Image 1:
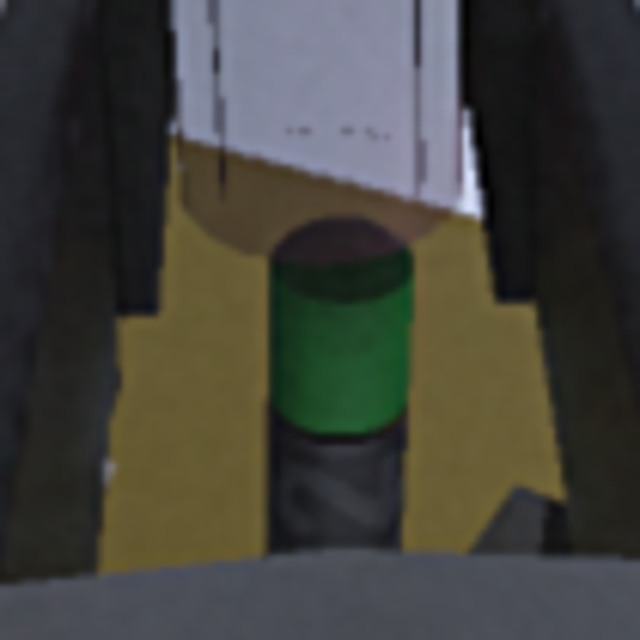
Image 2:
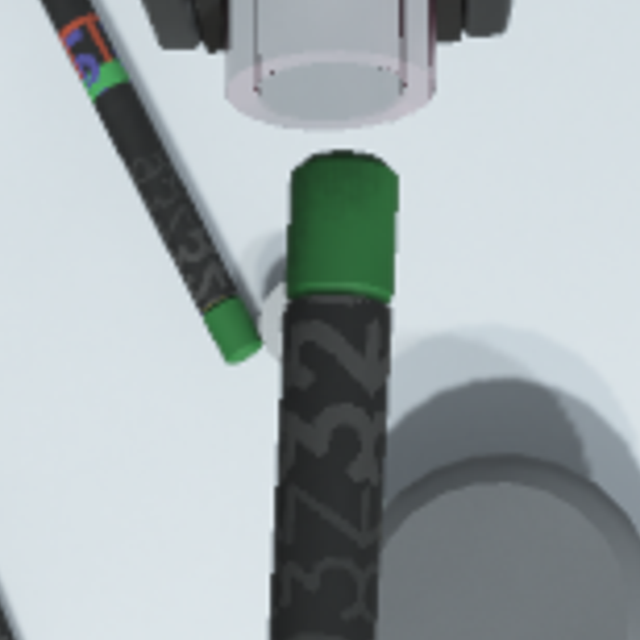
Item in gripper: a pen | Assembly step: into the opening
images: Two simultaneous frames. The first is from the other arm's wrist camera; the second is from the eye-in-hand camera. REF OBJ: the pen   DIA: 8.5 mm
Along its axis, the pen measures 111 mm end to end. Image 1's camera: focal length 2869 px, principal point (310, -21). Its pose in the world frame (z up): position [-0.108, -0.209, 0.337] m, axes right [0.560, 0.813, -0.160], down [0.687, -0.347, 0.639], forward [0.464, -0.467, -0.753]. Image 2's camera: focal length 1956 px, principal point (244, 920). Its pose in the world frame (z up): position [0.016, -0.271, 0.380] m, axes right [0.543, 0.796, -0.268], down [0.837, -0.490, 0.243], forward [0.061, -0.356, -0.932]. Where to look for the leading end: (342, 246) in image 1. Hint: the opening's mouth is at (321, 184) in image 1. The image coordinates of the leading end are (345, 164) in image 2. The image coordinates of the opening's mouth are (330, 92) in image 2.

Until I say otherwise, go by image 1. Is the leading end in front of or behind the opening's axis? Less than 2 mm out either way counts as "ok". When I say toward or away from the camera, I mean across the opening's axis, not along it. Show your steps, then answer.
Image 1: leading end at (342, 246), opening at (321, 184)
Image 2: leading end at (345, 164), opening at (330, 92)
Let g be the gap along the axis, d the offset away from image 1's camera, and s the offset to the right in image 1
s ≈ 1.1 mm
In image 1 it looks 3.7 mm out along the axis: 0.84 g - 0.53 d = 3.7
In image 2 it looks 5.1 mm out along the axis: 0.94 g + 0.35 d - 0.02 s = 5.1
Solving: g = 5.1 mm, d = 1.0 mm
=> ok

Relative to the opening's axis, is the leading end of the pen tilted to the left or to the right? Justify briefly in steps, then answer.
Leading end at (342, 246)
10 mm back along its center line: (338, 386)
If it were straight, that would be at (347, 387)
The difference has a component of 9.3 px to the left
At about 16.84 px/mm, that's 9.3 / 16.84 = 0.6 mm
Its rear end leans asin(0.6 / 10) = 3° that way, so its leading end points to the right
=> right
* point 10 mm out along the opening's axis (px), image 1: (327, 329)
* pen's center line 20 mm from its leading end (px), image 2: (332, 425)
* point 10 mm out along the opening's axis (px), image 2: (331, 224)
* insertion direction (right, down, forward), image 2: [-0.01, -1.00, -0.04]
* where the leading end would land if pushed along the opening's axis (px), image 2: (345, 98)
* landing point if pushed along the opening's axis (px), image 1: (340, 172)
